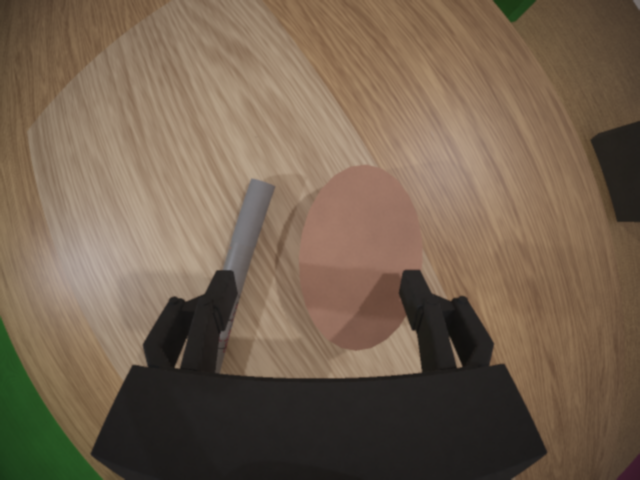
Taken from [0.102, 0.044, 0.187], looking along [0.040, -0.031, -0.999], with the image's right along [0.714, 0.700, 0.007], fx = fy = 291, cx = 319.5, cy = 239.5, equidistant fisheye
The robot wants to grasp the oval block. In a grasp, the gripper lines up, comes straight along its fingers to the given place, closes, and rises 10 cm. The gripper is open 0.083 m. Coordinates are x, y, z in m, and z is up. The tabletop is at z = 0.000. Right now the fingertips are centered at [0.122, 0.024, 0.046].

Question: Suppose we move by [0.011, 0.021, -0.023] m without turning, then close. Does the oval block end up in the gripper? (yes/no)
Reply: yes

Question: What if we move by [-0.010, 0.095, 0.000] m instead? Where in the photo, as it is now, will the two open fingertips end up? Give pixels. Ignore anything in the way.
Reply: [353, 132] and [495, 145]

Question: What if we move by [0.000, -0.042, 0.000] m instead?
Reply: [189, 333] and [342, 339]

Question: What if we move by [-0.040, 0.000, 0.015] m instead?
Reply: [170, 228] and [347, 226]

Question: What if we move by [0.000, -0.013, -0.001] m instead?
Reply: [221, 298] and [382, 299]

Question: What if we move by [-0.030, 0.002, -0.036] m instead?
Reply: [220, 235] and [352, 235]
